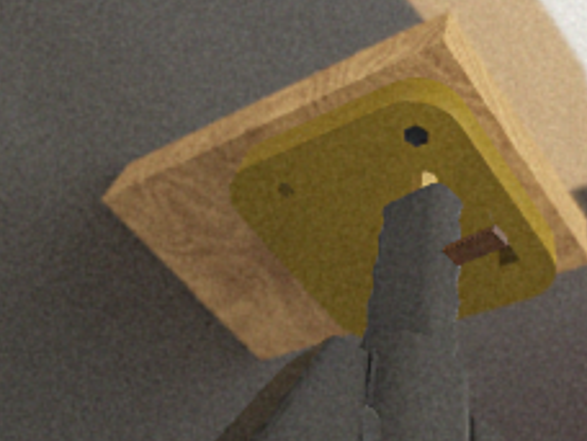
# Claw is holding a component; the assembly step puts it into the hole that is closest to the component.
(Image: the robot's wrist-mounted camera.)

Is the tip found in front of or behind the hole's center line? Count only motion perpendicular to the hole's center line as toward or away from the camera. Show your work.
Tip at (424, 180), hole at (416, 136)
Gap along the axis ≈ 7.7 mm
Pushed straight in, it lands at (430, 144)
Its miss has a component of 5.8 px away from the viewer
Scale that way ≈ 4.97 px/mm
Offset = 5.8 / 4.97 = 1.2 mm
=> Behind
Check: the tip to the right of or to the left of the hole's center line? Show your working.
Tip at (424, 180), hole at (416, 136)
Gap along the axis ≈ 7.7 mm
Pushed straight in, it lands at (430, 144)
Its miss has a component of 15.7 px to the right
Scale that way ≈ 6.37 px/mm
Offset = 15.7 / 6.37 = 2.5 mm
=> Right
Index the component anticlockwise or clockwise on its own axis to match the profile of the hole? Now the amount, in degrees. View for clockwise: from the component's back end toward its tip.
Can't tell exactly from this view: somewhere between 13 degrees clockwise and 18 degrees anticlockwise. A closer look or another angle would help.
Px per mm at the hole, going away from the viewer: 5.0
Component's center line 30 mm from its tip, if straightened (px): (390, 388)
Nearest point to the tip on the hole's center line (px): (409, 170)
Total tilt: 4 degrees
